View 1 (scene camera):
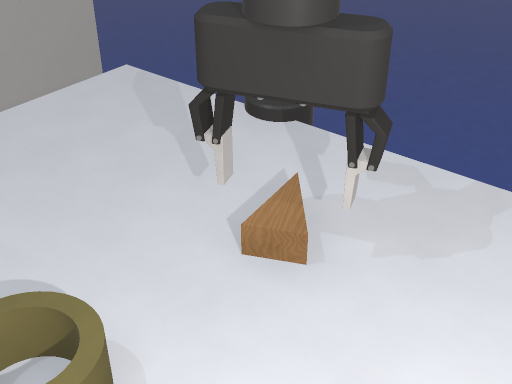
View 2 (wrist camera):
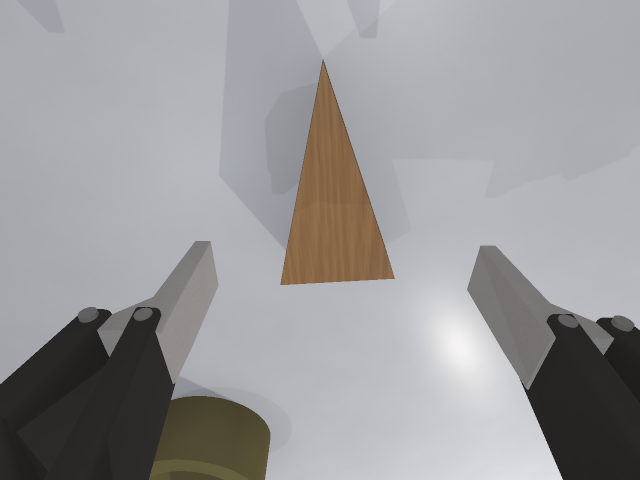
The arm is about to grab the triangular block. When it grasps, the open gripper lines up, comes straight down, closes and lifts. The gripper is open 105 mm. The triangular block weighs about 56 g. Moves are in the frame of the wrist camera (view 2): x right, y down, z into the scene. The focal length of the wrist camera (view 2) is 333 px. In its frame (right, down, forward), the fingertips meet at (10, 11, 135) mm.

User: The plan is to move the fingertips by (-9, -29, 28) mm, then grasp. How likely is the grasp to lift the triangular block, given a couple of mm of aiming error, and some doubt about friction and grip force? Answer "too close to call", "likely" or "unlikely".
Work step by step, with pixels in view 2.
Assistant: Open fingertips: (214, 201) and (428, 204)
Their height above the table: 18 mm
Way in: clear.
The fingers overlap it by 15 mm from their tips.
Width at the pads: 42 mm
Once gripped, the pads press on it about 15° from head-on.
Weight: about 56 g
Center of mass: (332, 209), 4 mm horizontally from the middle of where it's gripped
The pads can hold that.
Answer: likely

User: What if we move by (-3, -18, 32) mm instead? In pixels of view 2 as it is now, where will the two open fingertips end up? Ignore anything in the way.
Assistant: (228, 224) and (438, 228)

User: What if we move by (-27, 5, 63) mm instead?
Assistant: (202, 264) and (378, 267)

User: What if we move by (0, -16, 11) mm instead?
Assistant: (223, 225) and (461, 229)
